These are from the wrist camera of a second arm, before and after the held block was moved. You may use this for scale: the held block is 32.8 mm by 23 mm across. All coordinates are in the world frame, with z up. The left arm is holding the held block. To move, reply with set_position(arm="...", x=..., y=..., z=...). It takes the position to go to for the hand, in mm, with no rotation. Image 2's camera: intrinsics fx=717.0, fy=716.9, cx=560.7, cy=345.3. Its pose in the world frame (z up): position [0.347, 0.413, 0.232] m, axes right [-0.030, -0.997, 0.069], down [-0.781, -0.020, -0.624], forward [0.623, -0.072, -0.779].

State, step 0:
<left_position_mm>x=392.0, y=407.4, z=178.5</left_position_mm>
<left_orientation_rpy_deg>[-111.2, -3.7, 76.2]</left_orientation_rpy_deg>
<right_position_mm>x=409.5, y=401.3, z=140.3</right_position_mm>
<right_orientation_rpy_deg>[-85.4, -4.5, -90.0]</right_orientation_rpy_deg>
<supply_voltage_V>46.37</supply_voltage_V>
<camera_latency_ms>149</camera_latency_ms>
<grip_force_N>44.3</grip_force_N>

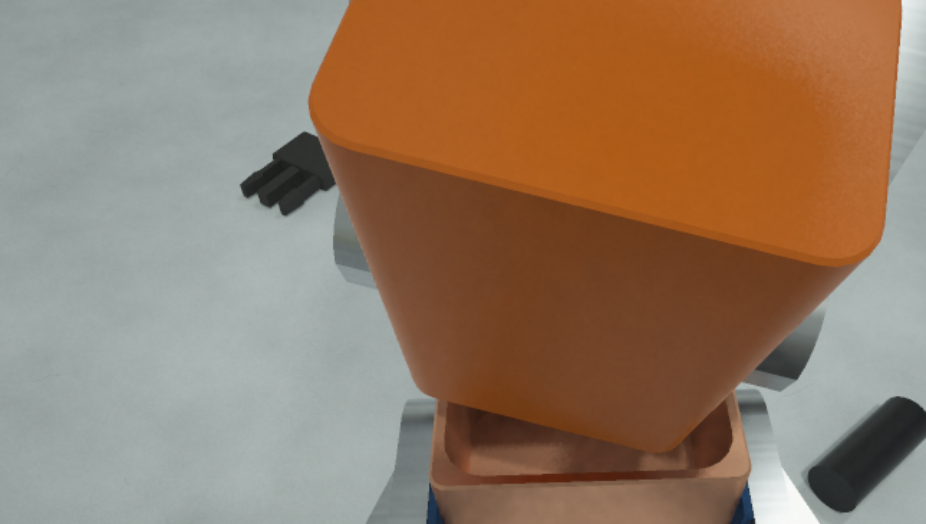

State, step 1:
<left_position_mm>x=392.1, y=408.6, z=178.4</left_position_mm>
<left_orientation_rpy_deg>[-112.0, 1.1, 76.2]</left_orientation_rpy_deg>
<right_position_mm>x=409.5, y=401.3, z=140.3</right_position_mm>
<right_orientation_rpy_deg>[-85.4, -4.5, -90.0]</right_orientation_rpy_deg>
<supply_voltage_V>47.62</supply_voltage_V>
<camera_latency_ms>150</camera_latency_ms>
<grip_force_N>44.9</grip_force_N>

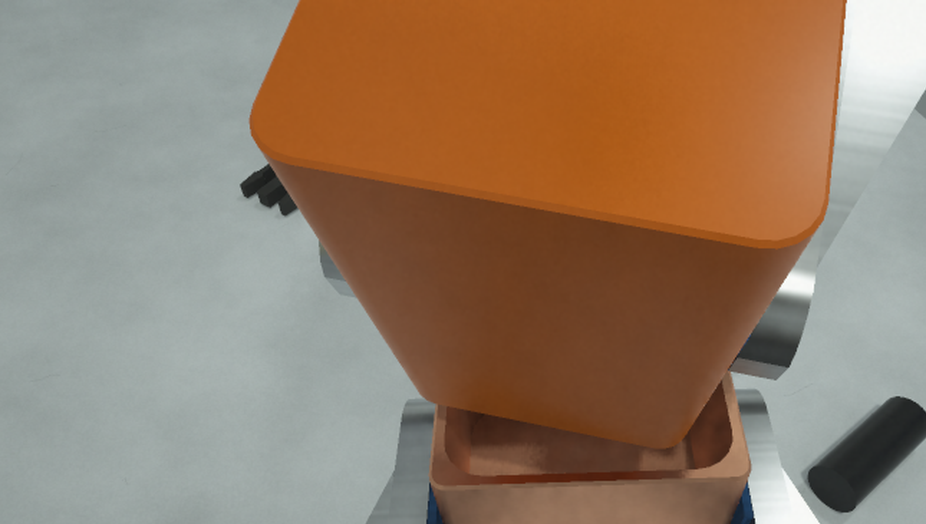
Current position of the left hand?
x=392.1, y=408.6, z=178.4
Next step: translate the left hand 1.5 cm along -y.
set_position(arm="left", x=392.1, y=393.6, z=178.4)
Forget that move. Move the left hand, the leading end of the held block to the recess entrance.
set_position(arm="left", x=392.6, y=405.0, z=167.8)
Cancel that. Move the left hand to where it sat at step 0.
set_position(arm="left", x=392.0, y=407.4, z=178.5)
